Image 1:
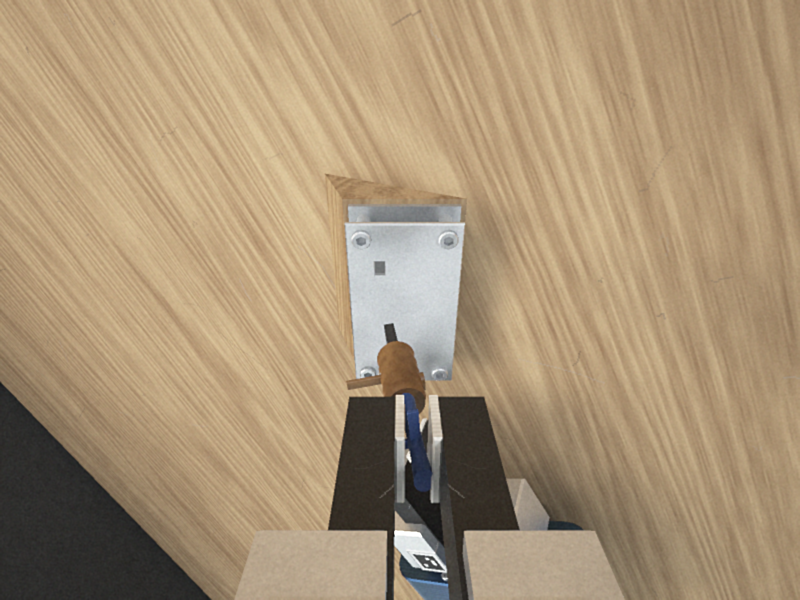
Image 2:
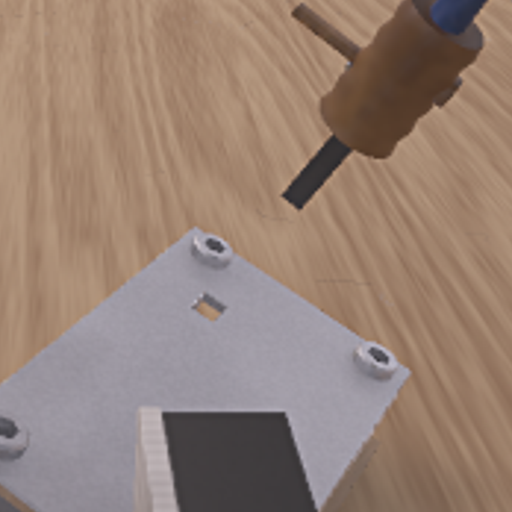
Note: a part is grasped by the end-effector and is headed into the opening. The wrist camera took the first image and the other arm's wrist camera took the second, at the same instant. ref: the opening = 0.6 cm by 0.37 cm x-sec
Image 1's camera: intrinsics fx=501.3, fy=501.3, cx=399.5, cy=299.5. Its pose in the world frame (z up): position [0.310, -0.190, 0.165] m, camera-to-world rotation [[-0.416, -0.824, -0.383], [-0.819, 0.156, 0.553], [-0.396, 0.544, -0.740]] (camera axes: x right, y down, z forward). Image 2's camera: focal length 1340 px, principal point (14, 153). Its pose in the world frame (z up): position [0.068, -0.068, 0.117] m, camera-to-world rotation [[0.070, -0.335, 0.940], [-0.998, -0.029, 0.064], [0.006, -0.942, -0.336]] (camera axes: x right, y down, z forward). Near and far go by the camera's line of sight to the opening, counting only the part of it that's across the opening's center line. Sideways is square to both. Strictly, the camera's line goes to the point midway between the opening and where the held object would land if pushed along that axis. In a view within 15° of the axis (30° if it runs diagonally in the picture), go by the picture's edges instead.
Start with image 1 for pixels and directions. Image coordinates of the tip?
(389, 329)
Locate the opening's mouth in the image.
(379, 268)
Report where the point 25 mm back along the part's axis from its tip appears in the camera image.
(402, 384)
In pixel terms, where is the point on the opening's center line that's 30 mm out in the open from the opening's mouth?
(376, 320)
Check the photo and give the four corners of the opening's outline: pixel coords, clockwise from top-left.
(374, 261), (384, 261), (385, 275), (374, 275)
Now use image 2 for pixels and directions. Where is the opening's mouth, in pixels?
(209, 306)
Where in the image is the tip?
(295, 196)
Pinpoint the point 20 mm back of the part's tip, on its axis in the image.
(386, 91)
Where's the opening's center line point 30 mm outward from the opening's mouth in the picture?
(298, 149)
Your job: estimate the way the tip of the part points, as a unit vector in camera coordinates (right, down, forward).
[-0.47, 0.70, 0.55]
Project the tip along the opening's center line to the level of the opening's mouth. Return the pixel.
(213, 338)
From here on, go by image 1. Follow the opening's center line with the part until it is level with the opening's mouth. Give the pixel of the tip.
(390, 283)
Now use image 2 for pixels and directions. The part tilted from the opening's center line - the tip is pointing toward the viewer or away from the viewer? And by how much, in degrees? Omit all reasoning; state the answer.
away, 2 degrees
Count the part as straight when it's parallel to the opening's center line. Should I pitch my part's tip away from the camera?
No.
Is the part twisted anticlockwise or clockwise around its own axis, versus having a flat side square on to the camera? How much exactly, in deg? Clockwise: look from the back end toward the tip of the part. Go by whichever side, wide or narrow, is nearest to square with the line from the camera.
Unclear from this view: probably between 15 degrees clockwise and 19 degrees anticlockwise. A closer look or another angle would help.
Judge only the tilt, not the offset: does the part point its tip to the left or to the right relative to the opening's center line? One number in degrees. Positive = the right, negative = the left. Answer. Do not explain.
-9
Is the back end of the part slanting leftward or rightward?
It slants rightward.
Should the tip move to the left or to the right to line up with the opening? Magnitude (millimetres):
left, 2.8 mm
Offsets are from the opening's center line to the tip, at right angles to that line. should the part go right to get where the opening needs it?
no
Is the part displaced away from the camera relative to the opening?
No
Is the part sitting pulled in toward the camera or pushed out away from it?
Pulled in toward the camera, 6.9 mm.
